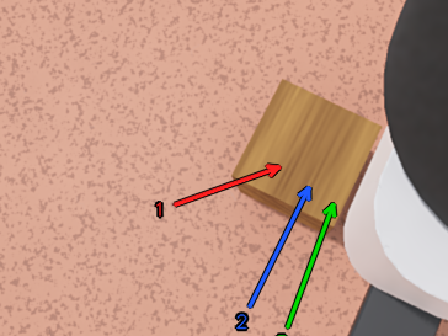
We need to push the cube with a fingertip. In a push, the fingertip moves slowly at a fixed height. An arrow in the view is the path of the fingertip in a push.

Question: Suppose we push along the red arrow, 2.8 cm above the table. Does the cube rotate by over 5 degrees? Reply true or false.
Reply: false
